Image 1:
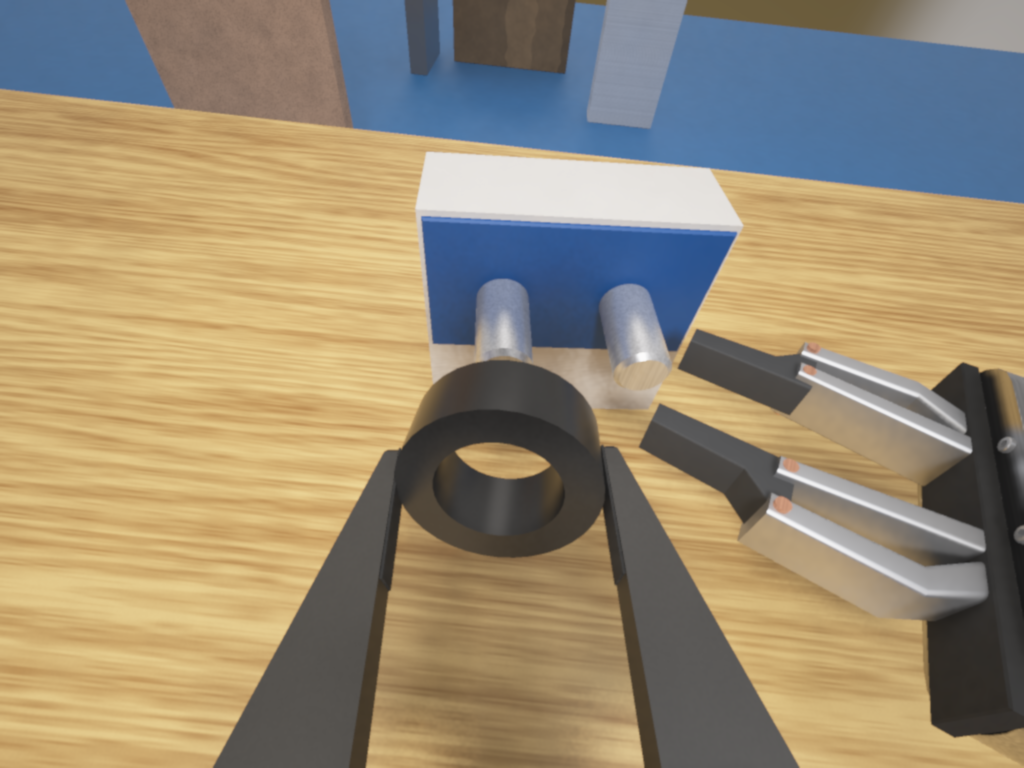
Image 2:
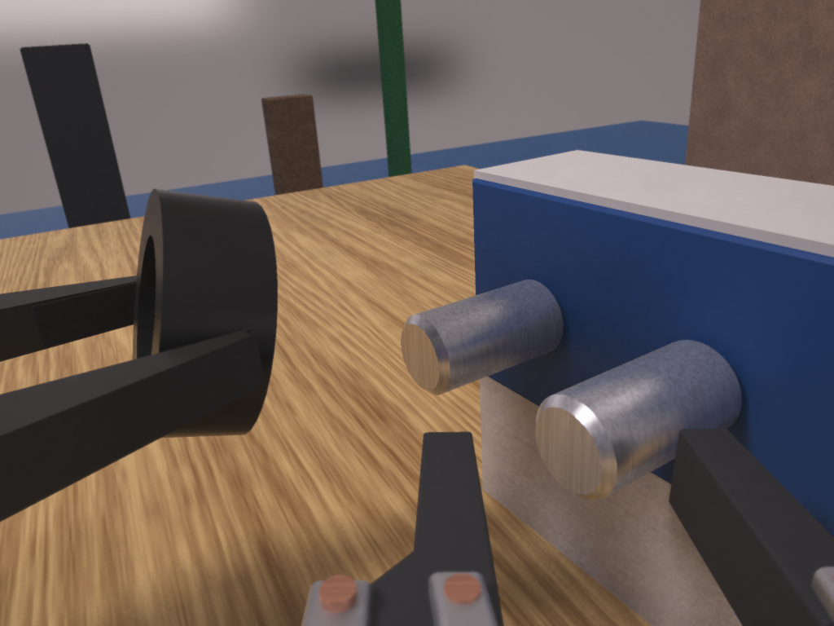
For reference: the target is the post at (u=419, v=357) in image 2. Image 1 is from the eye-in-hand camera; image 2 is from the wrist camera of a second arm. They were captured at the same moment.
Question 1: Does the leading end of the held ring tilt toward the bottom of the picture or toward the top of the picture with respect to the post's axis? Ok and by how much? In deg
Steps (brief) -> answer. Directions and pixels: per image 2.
Leading end at [244, 317]
20 mm back along its center line: [147, 313]
If it were straight, that would be at [151, 343]
The difference has a component of 30.1 px toward the top of the picture
At about 4.85 px/mm, that's 30.1 / 4.85 = 6.2 mm
Its tail end leans asin(6.2 / 20) = 18° that way, so its leading end points toward the bottom of the picture
Answer: Down, 18°
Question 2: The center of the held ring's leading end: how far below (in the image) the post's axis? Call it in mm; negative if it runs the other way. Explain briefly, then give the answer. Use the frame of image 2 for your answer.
Leading end at [244, 317], post at [419, 357]
Gap along the axis ≈ 43.6 mm
Pushed straight on, it lands at [410, 272]
Its miss has a component of 83.5 px toward the top of the picture
Scale that way ≈ 3.87 px/mm
Offset = 83.5 / 3.87 = 21.6 mm
Answer: -21.6
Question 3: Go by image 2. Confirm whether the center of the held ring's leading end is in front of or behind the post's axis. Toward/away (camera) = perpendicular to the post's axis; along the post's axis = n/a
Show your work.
Image 2: leading end at [244, 317], post at [419, 357]
Image 1: leading end at [506, 437], post at [503, 372]
Let g be the gap along the axis, d the offset away from image 2's camera, and s the offset downward in image 2
s ≈ -21.6 mm
In image 2 it looks 33.5 mm out along the axis: 0.88 g + 0.47 d + 0.03 s = 33.5
In image 1 it looks 0.3 mm across the axis (right is positive): -0.92 d + 0.39 s = 0.3
Solving: g = 43.9 mm, d = -9.5 mm
Answer: In front
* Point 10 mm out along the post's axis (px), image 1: [504, 393]
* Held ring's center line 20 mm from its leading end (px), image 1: [498, 491]
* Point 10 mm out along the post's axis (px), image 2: [386, 368]
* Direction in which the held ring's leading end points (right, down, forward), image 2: [0.88, 0.05, 0.47]
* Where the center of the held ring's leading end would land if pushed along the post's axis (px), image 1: [503, 327]
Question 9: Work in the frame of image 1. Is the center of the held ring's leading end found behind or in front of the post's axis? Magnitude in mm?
In front, 23.5 mm
